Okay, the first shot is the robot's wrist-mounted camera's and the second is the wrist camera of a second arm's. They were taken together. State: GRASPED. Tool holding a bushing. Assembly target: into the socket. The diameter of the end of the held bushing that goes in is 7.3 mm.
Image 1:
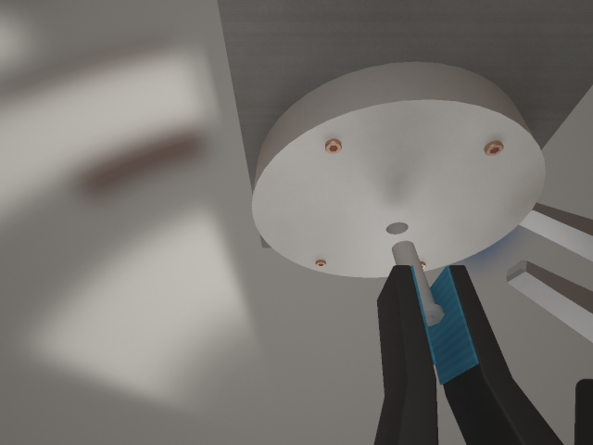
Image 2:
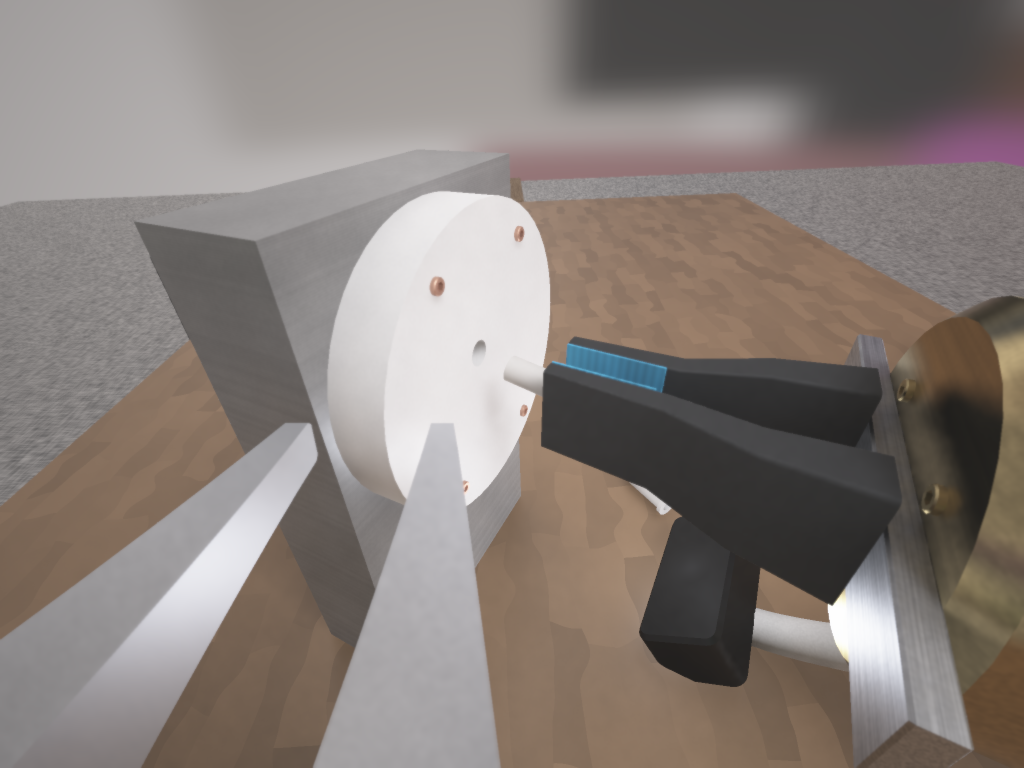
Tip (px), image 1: (402, 247)
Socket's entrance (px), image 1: (397, 228)
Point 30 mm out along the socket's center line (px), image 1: (411, 310)
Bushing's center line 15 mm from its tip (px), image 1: (415, 286)
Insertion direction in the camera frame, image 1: [0.03, -0.82, 0.58]
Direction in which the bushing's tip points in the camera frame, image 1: [-0.03, -0.72, 0.69]
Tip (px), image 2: (510, 368)
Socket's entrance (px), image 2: (479, 353)
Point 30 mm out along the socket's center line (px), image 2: (581, 377)
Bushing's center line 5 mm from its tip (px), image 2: (526, 375)
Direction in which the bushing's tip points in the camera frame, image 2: [-0.86, -0.38, 0.35]
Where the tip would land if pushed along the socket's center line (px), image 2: (480, 360)
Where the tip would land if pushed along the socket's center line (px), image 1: (398, 224)
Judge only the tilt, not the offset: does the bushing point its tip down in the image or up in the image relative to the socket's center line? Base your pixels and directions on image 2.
Up
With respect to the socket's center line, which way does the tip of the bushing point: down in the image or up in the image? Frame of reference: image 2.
Up
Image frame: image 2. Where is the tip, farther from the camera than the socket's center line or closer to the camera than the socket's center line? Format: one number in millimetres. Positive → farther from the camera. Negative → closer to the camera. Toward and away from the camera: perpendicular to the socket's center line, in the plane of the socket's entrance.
1.6
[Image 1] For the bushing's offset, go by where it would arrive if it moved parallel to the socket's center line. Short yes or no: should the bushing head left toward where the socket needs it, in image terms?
Yes
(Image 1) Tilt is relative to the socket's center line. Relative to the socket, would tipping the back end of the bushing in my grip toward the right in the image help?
No
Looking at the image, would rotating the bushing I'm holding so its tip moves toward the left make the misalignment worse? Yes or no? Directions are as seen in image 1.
Yes
